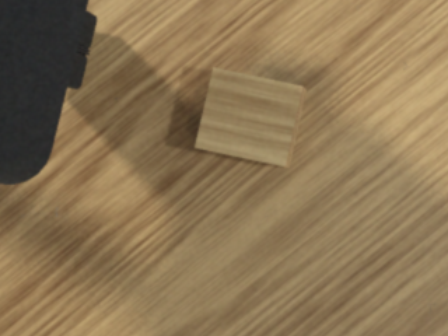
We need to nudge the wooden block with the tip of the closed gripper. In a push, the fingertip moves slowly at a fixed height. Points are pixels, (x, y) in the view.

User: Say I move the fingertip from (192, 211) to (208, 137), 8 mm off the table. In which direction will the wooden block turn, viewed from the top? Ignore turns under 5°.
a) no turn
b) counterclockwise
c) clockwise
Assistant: c
